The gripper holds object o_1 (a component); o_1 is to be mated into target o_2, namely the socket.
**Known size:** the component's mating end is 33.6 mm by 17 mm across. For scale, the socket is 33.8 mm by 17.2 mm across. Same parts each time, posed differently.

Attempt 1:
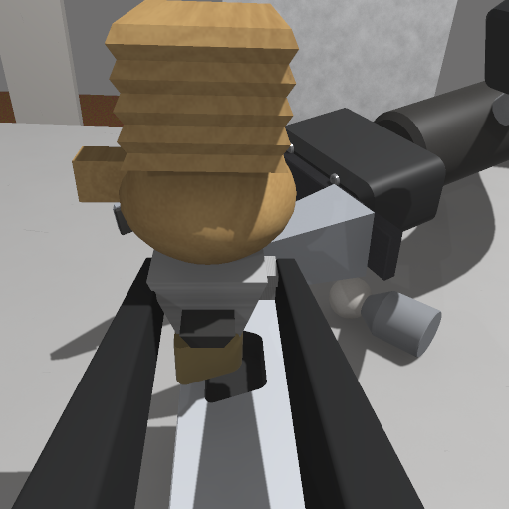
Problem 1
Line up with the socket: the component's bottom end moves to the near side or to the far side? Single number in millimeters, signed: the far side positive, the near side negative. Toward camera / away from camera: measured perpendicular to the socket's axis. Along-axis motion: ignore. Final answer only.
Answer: 2

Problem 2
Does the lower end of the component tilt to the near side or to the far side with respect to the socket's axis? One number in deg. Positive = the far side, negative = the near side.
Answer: 0

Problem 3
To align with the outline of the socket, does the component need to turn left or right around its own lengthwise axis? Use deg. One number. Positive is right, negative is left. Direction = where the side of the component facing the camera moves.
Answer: 0
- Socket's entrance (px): (235, 359)
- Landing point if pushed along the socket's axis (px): (210, 363)
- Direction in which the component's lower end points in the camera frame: [-0.03, 0.81, 0.58]
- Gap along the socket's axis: 8 mm

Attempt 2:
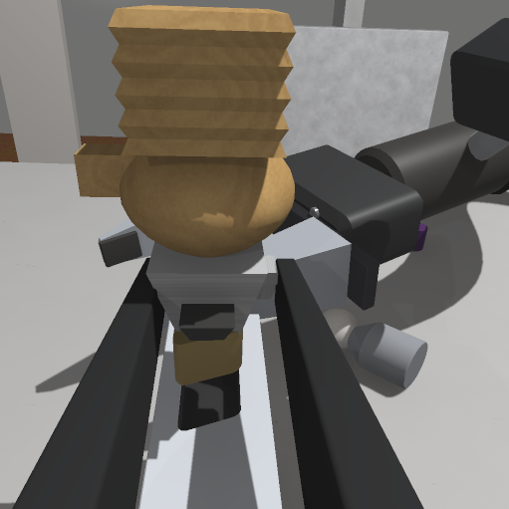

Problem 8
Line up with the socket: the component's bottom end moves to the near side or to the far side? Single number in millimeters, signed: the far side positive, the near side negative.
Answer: 0

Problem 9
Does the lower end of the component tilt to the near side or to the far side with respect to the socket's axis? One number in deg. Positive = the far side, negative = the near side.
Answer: 0

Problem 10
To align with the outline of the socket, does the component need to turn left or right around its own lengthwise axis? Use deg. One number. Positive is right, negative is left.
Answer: 0
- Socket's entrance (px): (210, 387)
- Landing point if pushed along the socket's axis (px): (210, 387)
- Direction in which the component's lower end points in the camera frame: [-0.03, 0.85, 0.52]
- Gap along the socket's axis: 15 mm

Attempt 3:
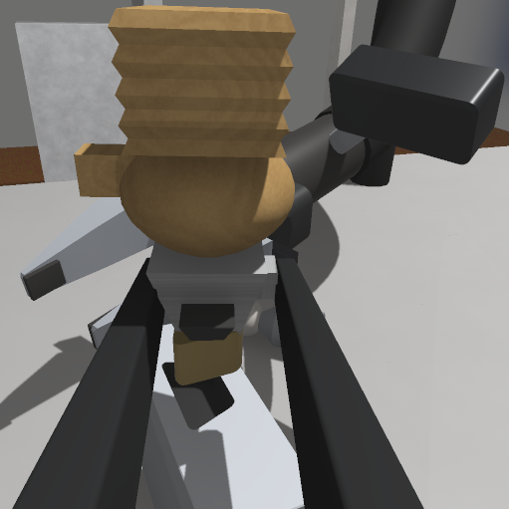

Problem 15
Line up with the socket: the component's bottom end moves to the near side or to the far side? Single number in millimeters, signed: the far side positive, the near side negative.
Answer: 13

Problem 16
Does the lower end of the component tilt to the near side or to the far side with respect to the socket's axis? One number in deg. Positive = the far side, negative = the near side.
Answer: 0

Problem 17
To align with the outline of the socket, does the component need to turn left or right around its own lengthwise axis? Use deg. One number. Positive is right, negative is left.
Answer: 21
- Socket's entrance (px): (199, 388)
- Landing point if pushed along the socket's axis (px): (211, 415)
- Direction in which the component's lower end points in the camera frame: [-0.03, 0.85, 0.52]
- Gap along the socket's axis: 26 mm

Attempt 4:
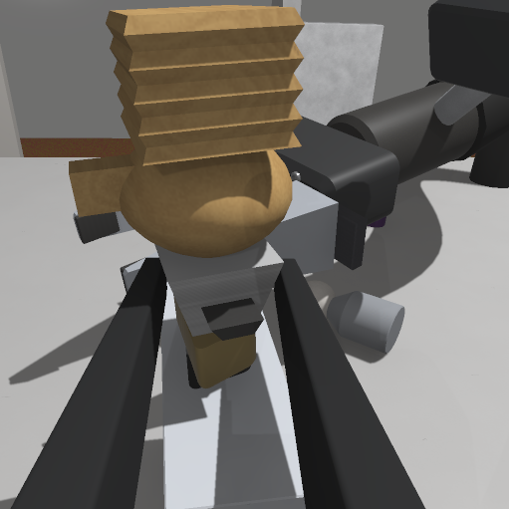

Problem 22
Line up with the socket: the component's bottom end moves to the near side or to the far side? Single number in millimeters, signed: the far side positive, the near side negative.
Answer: 3

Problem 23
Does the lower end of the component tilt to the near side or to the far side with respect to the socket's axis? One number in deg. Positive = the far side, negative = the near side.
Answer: 0

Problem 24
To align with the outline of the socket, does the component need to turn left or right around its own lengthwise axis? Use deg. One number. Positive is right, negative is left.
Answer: -8
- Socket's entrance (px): (216, 347)
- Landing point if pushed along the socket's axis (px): (216, 353)
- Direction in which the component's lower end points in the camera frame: [0.03, 0.85, 0.53]
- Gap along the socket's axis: 2 mm

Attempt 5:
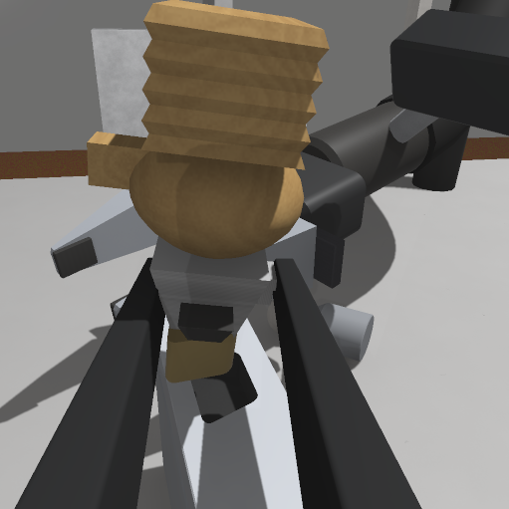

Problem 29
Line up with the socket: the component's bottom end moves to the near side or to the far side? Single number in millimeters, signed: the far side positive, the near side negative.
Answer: 1

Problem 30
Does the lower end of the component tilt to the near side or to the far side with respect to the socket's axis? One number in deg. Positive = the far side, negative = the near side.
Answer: 2

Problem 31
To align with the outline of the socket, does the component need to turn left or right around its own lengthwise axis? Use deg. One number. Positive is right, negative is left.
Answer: 14
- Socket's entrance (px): (220, 378)
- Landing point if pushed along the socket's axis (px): (201, 380)
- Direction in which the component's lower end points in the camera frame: [-0.13, 0.84, 0.52]
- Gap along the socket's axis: 12 mm

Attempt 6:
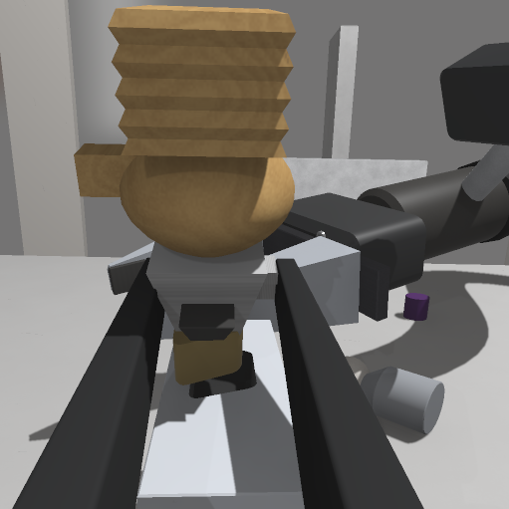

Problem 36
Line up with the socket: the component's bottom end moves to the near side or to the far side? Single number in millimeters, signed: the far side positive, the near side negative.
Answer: -3

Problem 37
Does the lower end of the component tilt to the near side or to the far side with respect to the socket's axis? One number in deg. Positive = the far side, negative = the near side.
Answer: 14

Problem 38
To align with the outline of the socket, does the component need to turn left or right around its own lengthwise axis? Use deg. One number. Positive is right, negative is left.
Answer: 0
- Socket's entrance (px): (223, 368)
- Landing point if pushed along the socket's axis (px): (210, 363)
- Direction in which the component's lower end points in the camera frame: [-0.03, 0.85, 0.52]
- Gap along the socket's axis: 5 mm

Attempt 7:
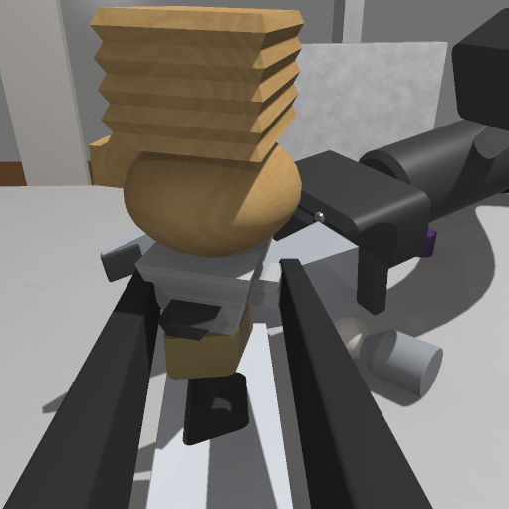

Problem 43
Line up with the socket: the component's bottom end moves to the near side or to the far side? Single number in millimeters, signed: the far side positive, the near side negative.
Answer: -6

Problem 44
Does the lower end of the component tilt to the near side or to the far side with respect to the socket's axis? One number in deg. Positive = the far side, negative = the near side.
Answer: 2

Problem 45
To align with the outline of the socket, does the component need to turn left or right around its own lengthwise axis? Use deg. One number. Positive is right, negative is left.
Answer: 16
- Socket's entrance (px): (217, 399)
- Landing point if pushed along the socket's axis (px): (217, 385)
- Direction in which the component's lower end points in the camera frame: [-0.03, 0.85, 0.52]
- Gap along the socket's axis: 14 mm

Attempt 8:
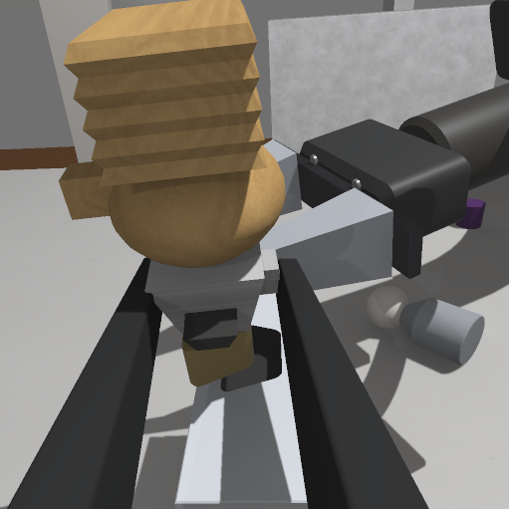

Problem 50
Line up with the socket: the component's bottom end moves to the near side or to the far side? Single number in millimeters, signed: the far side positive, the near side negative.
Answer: 6

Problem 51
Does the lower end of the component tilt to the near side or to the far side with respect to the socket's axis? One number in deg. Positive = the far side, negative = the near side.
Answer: 5

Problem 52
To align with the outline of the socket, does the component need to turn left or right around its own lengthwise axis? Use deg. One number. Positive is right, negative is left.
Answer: -5
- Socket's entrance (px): (252, 352)
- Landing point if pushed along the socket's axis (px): (225, 367)
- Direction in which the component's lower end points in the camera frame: [0.09, 0.79, 0.60]
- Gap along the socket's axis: 9 mm
